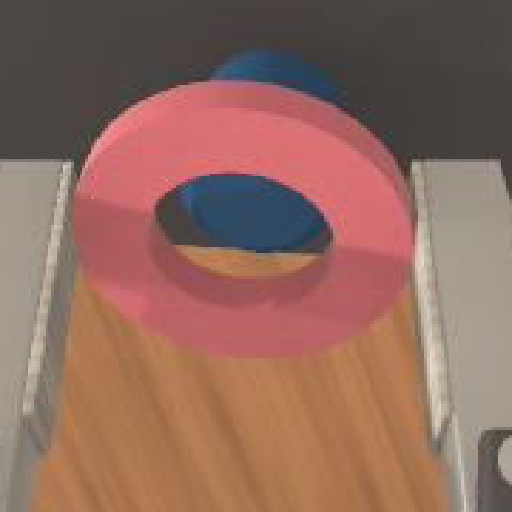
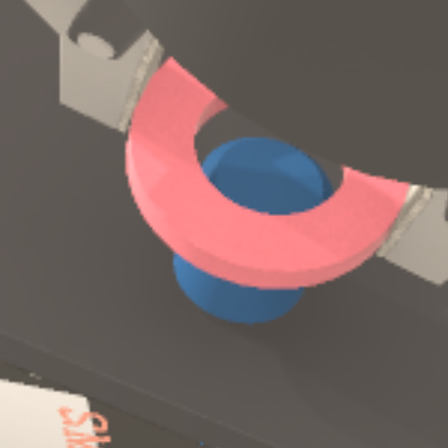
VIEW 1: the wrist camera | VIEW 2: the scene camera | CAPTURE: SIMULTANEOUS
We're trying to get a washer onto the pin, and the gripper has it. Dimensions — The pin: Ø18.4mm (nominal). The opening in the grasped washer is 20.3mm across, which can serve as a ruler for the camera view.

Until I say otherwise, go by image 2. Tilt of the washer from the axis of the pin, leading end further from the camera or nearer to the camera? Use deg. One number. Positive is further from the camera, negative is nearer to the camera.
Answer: +8
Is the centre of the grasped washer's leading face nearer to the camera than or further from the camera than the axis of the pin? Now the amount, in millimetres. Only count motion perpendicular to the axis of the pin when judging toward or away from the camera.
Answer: nearer, 0.2 mm
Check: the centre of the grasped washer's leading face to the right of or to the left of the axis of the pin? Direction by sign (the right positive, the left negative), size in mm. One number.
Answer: -1.0
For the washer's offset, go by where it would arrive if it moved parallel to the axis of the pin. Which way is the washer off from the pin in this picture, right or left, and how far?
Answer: Left, 1.0 mm
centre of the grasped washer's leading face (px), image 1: x=245, y=213
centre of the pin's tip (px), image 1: x=256, y=197
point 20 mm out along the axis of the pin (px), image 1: x=233, y=315
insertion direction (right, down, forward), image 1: [0.10, -0.43, 0.90]
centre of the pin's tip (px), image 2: x=269, y=181
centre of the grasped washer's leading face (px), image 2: x=266, y=166
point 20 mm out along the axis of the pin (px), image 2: x=303, y=82
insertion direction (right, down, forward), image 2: [-0.28, 0.62, 0.73]
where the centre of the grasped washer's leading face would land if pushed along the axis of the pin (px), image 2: x=262, y=180
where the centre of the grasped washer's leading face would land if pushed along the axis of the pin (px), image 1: x=248, y=198
